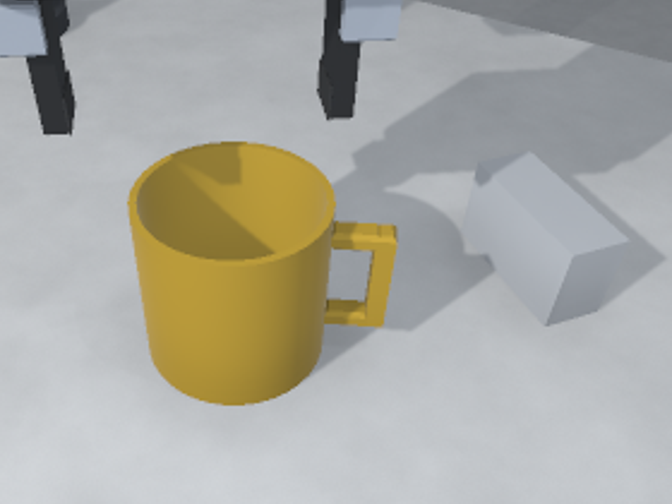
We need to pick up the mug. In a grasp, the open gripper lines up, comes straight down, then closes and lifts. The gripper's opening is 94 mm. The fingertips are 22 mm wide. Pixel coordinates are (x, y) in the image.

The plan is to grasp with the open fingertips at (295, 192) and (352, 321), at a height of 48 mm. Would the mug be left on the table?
No.
